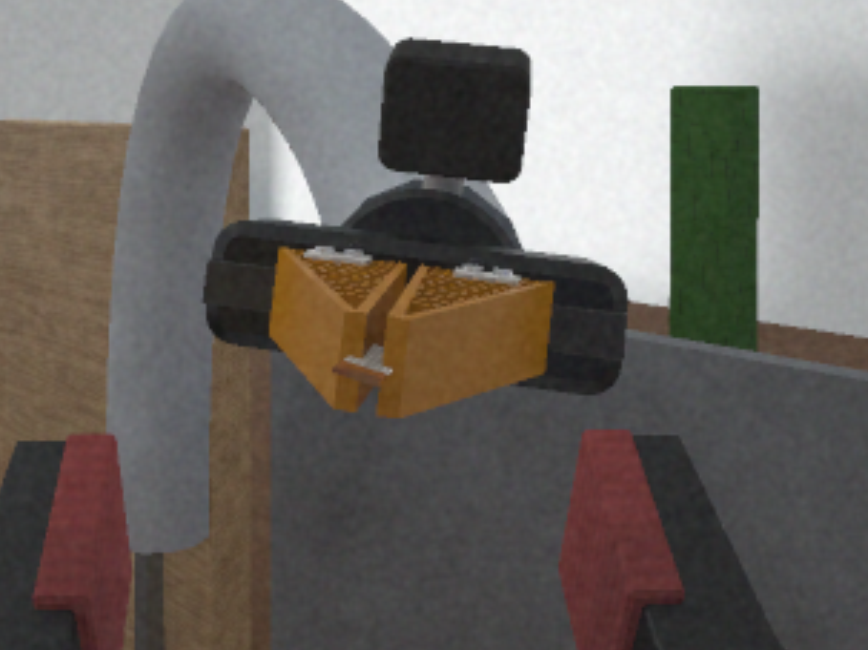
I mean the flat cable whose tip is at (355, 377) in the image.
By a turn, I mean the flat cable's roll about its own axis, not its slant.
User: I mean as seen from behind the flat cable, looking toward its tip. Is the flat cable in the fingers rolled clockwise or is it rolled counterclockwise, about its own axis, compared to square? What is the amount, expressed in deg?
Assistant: Counterclockwise, 9°

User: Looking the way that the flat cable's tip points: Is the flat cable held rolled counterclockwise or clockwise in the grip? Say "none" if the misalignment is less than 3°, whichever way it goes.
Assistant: Counterclockwise

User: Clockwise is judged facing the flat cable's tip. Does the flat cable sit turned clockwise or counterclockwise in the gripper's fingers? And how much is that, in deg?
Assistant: Clockwise, 9°

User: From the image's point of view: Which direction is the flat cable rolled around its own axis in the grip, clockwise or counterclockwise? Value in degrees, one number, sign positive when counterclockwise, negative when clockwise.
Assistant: -9
